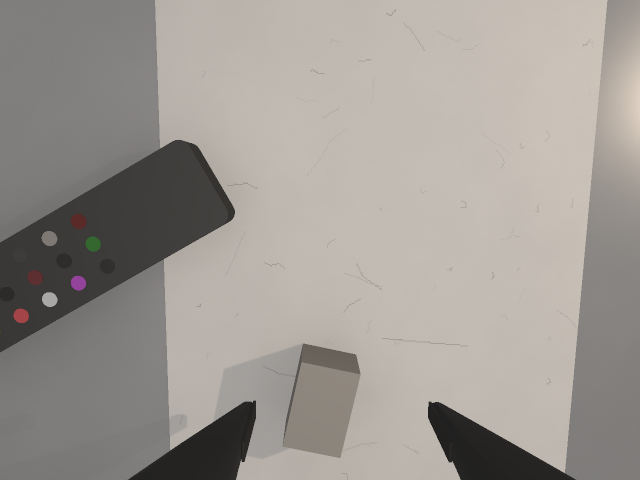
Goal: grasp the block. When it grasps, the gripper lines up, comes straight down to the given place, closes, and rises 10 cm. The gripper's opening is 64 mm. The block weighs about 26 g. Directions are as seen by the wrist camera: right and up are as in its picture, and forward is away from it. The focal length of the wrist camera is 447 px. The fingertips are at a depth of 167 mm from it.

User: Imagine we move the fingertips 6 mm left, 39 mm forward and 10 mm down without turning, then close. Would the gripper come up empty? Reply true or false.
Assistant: true
